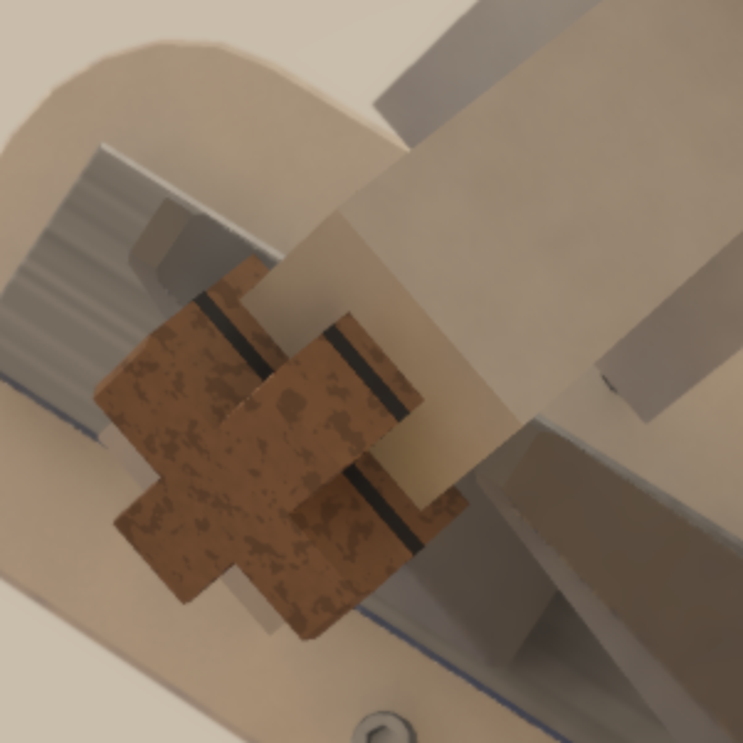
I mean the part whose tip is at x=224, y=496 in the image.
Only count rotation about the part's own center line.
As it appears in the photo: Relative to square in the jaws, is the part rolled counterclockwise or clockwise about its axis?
clockwise
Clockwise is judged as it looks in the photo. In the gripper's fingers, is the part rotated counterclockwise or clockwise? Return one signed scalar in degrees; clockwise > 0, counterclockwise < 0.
+26
